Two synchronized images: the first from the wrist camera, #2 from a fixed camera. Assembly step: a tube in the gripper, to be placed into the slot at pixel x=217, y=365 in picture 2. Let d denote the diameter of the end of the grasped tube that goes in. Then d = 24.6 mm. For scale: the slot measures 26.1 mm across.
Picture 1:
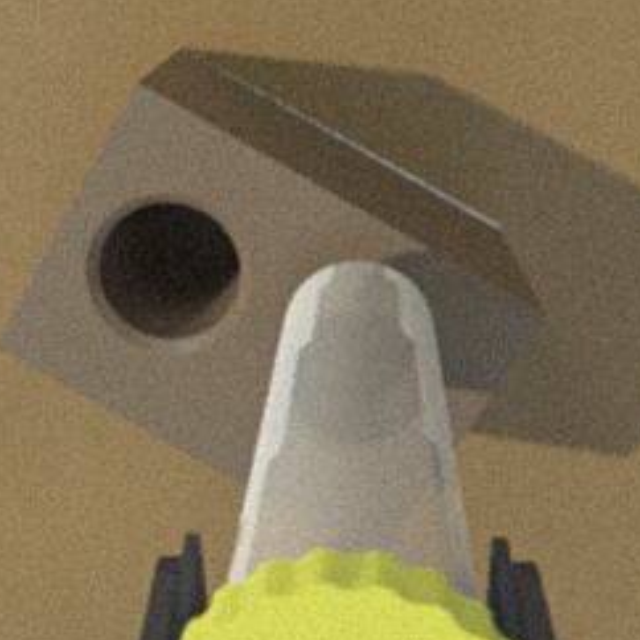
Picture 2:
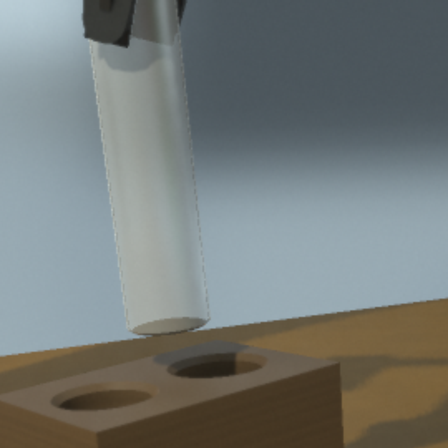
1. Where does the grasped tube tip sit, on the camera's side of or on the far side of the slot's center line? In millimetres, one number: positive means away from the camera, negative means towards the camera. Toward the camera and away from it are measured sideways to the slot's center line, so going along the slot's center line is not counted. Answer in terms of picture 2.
5

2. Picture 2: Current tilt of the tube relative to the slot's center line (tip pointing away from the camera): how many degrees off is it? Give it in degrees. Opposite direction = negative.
1

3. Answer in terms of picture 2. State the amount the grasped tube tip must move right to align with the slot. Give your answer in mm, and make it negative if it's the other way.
13

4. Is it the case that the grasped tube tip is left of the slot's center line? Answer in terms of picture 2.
yes

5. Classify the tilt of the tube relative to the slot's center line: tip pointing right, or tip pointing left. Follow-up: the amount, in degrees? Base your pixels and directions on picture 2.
right, 1°

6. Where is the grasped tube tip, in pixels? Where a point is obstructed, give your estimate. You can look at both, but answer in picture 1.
(358, 330)

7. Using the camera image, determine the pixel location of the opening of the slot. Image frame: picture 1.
(358, 382)

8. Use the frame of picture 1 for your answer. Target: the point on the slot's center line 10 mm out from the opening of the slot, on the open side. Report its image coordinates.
(359, 404)

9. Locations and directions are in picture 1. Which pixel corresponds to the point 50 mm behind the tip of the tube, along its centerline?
(354, 461)

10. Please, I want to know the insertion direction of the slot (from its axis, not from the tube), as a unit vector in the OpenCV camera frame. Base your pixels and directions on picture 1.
[0.09, -0.24, 0.97]

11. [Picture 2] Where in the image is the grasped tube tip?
(169, 326)

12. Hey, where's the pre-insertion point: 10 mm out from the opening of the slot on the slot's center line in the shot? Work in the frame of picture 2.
(214, 331)

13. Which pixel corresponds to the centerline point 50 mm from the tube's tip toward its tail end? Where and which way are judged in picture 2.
(148, 151)

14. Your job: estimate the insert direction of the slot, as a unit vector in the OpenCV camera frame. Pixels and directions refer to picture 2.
[0.10, 0.94, 0.32]

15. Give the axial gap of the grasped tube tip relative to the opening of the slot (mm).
12 mm

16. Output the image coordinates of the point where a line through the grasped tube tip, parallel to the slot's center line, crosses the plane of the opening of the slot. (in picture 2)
(172, 365)

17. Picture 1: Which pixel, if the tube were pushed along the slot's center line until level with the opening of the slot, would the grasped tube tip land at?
(357, 307)

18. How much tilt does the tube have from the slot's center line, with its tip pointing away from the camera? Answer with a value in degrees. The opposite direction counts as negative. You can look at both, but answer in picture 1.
1
